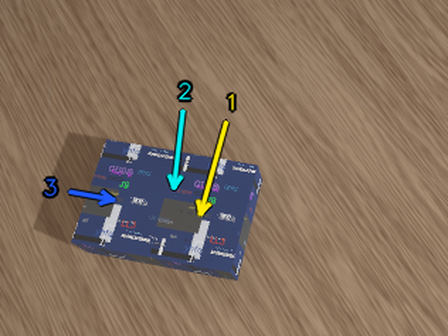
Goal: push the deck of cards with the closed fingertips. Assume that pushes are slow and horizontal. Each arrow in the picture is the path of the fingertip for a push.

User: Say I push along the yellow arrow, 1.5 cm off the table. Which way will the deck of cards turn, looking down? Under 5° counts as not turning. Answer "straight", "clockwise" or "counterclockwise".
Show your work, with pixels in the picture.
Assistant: The push goes from [226, 122] to [200, 213].
In the picture, it goes mostly down.
The center of mass is at [171, 209]. Projected to the push's height, it's at [168, 205].
The push's line passes right of the center of mass.
Pushing down, right of the center of mass, turns it clockwise.
Answer: clockwise
